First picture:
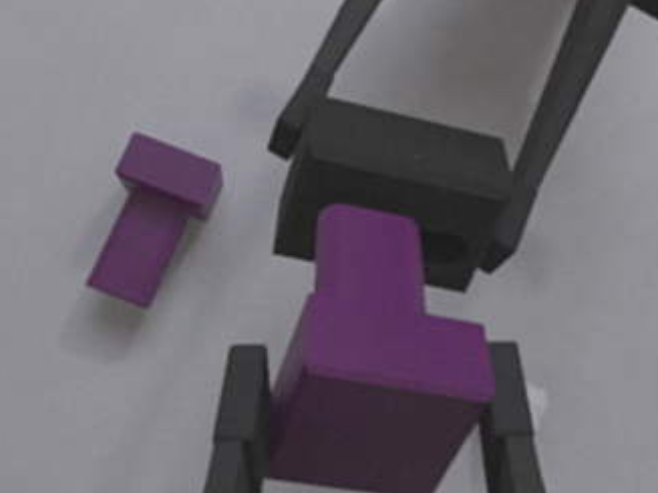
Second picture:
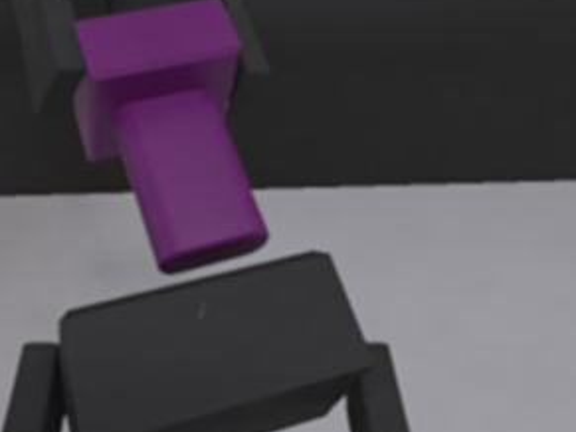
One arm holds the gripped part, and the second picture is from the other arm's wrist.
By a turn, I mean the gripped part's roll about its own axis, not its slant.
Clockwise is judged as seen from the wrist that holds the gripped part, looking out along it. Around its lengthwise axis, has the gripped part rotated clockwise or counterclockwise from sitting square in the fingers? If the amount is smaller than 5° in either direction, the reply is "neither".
clockwise
